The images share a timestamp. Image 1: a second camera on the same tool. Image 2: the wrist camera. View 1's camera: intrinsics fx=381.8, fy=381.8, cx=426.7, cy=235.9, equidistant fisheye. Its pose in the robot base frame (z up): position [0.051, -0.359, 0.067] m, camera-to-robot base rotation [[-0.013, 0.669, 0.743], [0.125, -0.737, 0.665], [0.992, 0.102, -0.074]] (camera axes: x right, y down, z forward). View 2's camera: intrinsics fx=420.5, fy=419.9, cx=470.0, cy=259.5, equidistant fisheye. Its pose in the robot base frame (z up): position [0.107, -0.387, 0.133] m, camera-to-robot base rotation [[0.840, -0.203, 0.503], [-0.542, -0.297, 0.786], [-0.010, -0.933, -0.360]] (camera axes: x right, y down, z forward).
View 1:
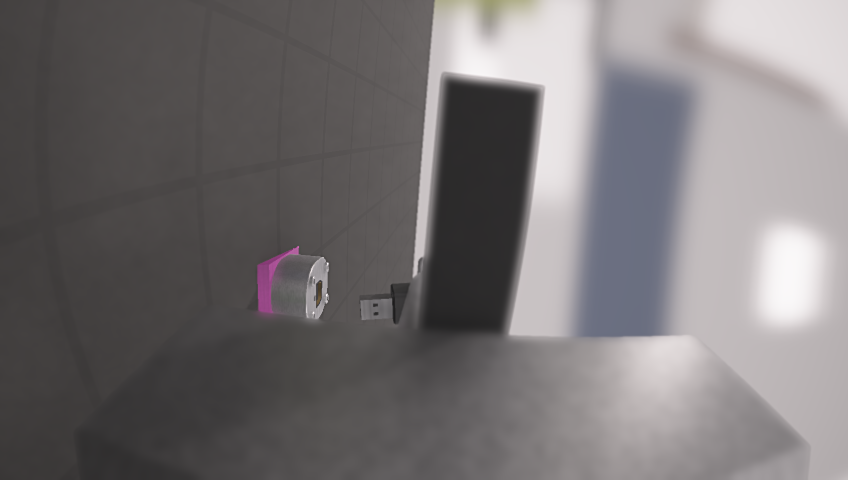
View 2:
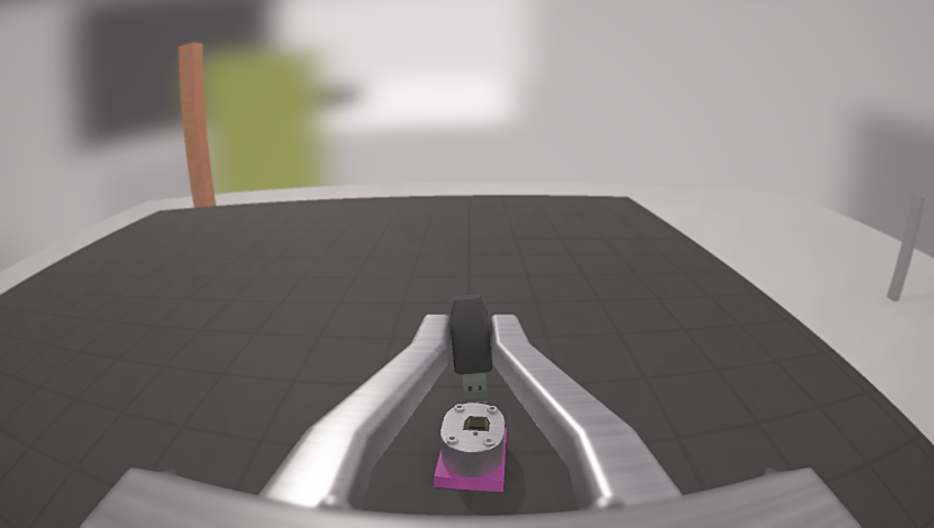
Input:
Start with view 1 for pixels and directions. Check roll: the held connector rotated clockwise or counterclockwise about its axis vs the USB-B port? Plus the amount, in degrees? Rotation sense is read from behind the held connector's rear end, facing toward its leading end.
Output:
Counterclockwise, 5.8°
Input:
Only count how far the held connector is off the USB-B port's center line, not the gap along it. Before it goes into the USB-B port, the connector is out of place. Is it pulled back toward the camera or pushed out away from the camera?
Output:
Pulled back
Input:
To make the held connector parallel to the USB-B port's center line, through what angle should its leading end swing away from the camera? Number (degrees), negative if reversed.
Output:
+7.2
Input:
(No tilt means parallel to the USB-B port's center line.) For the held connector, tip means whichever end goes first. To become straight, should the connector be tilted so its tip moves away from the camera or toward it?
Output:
It should be tilted so its tip moves away from the camera.
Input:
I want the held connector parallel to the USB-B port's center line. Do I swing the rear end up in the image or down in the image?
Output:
Down
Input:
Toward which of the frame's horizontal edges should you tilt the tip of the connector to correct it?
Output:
Toward the top edge
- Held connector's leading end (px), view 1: (360, 305)
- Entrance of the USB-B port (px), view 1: (319, 292)
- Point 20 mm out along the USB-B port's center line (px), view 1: (368, 297)
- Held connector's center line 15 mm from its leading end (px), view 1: (400, 303)
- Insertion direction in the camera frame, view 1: [-1.00, -0.09, -0.02]
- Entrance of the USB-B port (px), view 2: (476, 423)
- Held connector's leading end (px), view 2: (476, 398)
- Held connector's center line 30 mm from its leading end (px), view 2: (469, 318)
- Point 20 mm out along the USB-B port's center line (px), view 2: (477, 381)
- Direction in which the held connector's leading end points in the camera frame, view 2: [0.08, 0.99, 0.09]
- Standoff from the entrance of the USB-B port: 18.1 mm
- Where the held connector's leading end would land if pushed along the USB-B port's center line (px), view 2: (476, 436)
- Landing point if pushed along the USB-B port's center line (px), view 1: (313, 300)
